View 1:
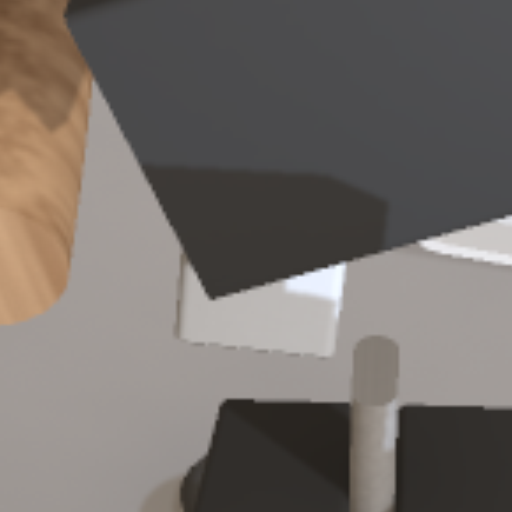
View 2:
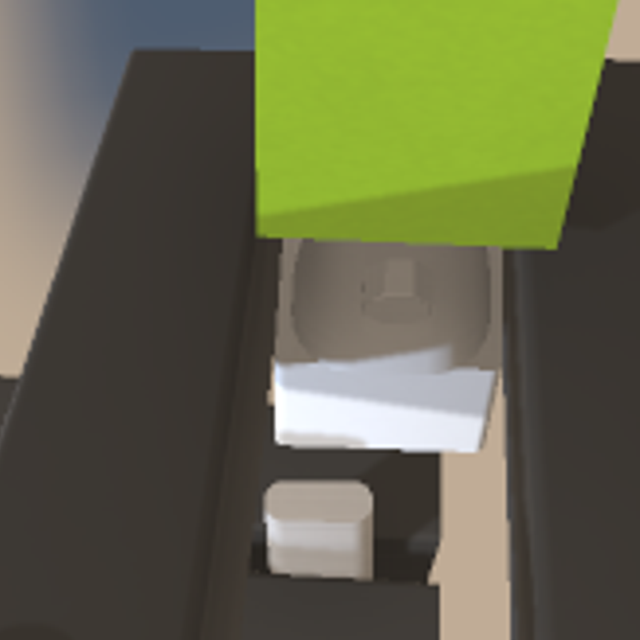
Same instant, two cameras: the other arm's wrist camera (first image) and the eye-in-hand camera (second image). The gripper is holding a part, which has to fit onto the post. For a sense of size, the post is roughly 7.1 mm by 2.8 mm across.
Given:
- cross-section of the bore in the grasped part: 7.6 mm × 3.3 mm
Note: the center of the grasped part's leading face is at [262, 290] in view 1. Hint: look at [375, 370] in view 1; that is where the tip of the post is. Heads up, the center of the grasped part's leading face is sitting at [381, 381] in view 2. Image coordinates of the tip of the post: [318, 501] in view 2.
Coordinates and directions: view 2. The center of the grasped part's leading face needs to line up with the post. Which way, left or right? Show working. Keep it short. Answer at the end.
Leading end at [381, 381], post at [318, 501]
Gap along the axis ≈ 2.9 mm
Pushed straight on, it lands at [381, 402]
Its miss has a component of 64.7 px right
Scale that way ≈ 15.19 px/mm
Offset = 64.7 / 15.19 = 4.3 mm
Answer: left
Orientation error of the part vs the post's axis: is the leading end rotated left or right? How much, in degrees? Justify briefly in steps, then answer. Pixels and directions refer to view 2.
Leading end at [381, 381]
30 mm back along its center line: [405, 171]
If it were straight, that would be at [383, 124]
The difference has a component of 20.8 px right
At about 18.12 px/mm, that's 20.8 / 18.12 = 1.1 mm
Its back end leans asin(1.1 / 30) = 2° that way, so its leading end points left
Answer: left, 2°
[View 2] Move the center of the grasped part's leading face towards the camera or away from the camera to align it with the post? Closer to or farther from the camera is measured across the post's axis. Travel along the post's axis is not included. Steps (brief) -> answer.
View 2: leading end at [381, 381], post at [318, 501]
View 1: leading end at [262, 290], post at [375, 370]
Let g be the gap along the axis, d the offset away from view 2's camera, and s the offset to the right in view 2
s ≈ 4.3 mm
In view 2 it looks 7.3 mm out along the axis: 0.42 g + 0.91 d - 0.03 s = 7.3
In view 1 it looks 4.7 mm out along the axis: 0.8 g - 0.03 d + 0.6 s = 4.7
Solving: g = 2.9 mm, d = 6.8 mm
Answer: towards
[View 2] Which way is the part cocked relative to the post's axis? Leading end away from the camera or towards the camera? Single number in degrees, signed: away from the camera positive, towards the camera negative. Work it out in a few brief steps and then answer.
If it were straight, the part would be seen about 28° from end-on
It's seen about 22° from end-on
Its back end leans 28 - 22 = 6° towards the camera, so its leading end points away from the camera
Answer: 6
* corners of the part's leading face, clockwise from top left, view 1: [198, 225], [343, 241], [333, 362], [173, 344]
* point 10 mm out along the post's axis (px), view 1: [378, 231]
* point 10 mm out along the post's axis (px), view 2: [315, 430]
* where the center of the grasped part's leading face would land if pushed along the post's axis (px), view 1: [263, 329]
